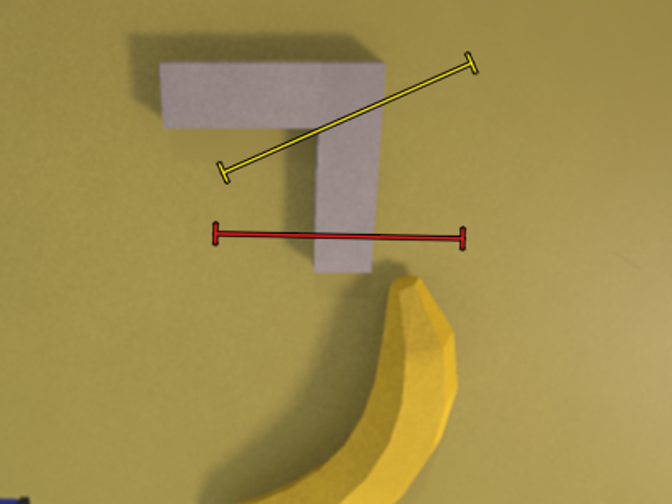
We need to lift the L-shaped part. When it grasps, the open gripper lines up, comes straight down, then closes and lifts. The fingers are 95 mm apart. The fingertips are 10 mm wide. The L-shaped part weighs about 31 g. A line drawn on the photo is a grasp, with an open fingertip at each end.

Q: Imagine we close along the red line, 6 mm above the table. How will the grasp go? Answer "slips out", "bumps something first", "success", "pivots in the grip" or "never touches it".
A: success
